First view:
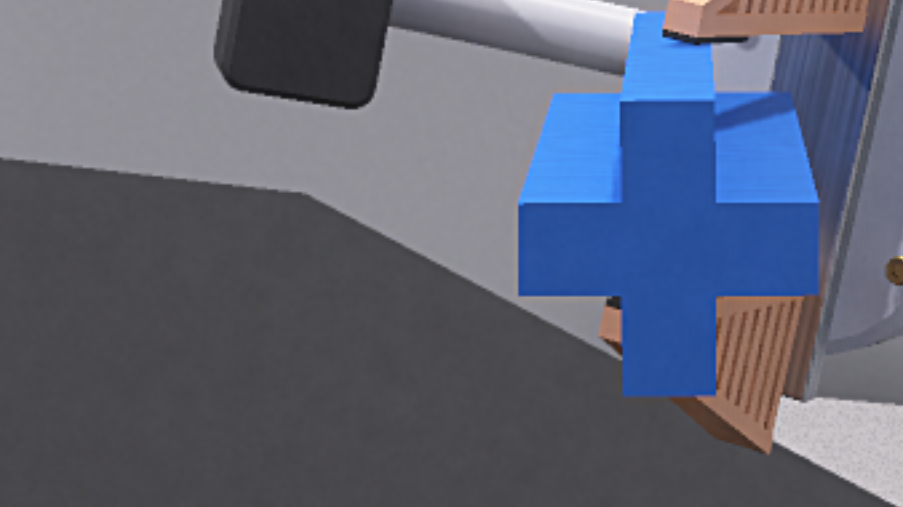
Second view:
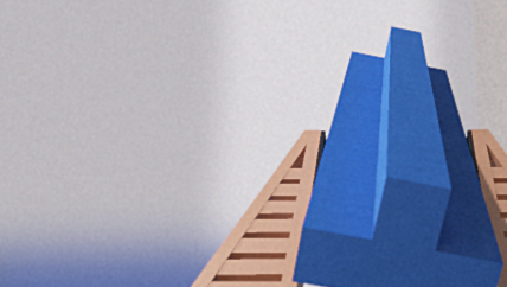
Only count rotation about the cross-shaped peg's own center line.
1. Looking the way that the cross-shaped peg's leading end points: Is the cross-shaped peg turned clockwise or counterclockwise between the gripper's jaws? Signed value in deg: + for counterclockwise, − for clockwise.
-12
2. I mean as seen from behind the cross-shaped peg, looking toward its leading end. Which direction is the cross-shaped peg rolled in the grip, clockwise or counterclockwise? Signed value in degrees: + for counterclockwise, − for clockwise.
-12
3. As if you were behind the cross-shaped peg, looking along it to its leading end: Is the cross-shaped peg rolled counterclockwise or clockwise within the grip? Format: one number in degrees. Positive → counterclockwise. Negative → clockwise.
-12
